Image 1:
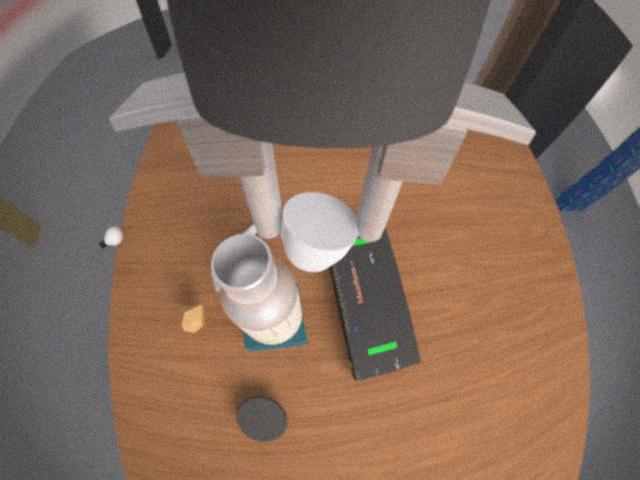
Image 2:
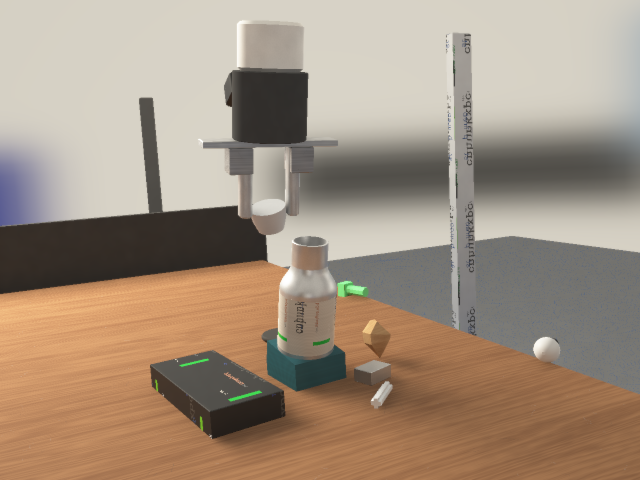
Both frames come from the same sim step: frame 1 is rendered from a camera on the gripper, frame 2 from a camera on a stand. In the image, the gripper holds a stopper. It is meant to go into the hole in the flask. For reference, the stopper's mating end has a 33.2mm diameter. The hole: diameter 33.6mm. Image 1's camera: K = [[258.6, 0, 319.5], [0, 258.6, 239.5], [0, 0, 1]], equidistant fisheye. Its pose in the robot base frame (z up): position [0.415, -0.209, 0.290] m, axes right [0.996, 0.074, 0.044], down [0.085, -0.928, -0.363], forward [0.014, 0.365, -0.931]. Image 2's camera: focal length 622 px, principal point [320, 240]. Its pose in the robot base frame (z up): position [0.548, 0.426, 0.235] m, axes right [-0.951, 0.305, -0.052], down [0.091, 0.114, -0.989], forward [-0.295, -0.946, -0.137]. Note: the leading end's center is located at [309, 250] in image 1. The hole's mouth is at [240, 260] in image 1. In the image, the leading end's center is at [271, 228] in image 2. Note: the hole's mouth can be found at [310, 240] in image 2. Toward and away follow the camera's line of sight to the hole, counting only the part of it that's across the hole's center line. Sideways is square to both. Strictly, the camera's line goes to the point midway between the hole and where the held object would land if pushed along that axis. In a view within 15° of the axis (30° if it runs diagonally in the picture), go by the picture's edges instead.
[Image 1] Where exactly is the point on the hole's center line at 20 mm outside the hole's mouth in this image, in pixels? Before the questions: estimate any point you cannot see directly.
[230, 242]

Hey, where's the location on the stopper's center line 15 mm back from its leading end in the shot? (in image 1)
[317, 231]

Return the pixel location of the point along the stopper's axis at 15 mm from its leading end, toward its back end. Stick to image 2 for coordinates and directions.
[268, 215]

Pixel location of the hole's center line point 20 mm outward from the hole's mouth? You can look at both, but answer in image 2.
[311, 221]

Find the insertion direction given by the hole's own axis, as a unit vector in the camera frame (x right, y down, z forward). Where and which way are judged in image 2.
[-0.05, 0.95, 0.29]

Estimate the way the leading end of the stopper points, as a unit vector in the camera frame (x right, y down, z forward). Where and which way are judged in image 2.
[0.13, 0.86, 0.49]

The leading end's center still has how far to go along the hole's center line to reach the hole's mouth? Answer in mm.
15.2 mm

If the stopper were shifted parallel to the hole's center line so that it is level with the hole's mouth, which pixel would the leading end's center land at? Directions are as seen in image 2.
[271, 243]

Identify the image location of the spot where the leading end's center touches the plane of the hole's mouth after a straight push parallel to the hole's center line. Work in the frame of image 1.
[310, 263]

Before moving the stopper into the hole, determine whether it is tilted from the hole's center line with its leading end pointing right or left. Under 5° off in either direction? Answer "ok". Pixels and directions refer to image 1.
Left

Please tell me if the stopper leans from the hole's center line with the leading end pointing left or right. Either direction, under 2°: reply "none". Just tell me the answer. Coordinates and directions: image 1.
Left

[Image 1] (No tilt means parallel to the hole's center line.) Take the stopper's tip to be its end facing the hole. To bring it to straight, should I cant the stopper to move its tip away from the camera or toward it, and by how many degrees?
Tip away from the camera, 3°

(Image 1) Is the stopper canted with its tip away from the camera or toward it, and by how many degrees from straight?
Tip toward the camera, 3°

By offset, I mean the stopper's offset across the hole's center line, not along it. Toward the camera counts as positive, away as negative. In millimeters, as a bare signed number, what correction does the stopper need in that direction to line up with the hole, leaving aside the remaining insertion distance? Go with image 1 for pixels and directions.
-15.7

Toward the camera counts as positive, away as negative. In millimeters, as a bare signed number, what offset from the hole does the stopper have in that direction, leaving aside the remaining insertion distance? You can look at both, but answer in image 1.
15.7
